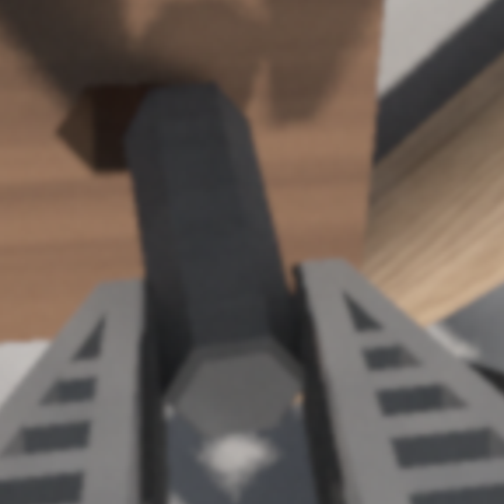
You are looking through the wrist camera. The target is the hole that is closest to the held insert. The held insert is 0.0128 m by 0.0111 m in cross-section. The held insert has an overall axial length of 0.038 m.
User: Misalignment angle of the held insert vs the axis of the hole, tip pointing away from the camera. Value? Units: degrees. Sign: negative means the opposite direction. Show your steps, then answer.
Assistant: If it were straight, the held insert would be seen about 45° from end-on
It's seen about 39° from end-on
Its tail end leans 45 - 39 = 6° towards the camera, so its tip points away from the camera
Answer: 6
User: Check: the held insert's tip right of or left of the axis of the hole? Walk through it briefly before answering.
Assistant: Tip at (185, 122), hole at (127, 131)
Gap along the axis ≈ 0.9 mm
Pushed straight in, it lands at (185, 116)
Its miss has a component of 58.6 px right
Scale that way ≈ 9.85 px/mm
Offset = 58.6 / 9.85 = 5.9 mm
Answer: Right
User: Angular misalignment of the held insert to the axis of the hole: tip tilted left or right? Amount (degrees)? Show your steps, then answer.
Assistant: Tip at (185, 122)
30 mm back along its center line: (226, 332)
If it were straight, that would be at (204, 361)
The difference has a component of 23.2 px right
At about 11.38 px/mm, that's 23.2 / 11.38 = 2.0 mm
Its tail end leans asin(2.0 / 30) = 4° that way, so its tip points left
Answer: Left, 4°
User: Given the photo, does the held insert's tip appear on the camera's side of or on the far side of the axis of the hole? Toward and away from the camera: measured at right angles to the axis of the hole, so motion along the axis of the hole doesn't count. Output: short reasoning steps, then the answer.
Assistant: Tip at (185, 122), hole at (127, 131)
Gap along the axis ≈ 0.9 mm
Pushed straight in, it lands at (185, 116)
Its miss has a component of 10.7 px towards the camera
Scale that way ≈ 6.94 px/mm
Offset = 10.7 / 6.94 = 1.5 mm
Answer: Camera's side
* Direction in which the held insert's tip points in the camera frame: [-0.18, -0.57, 0.80]
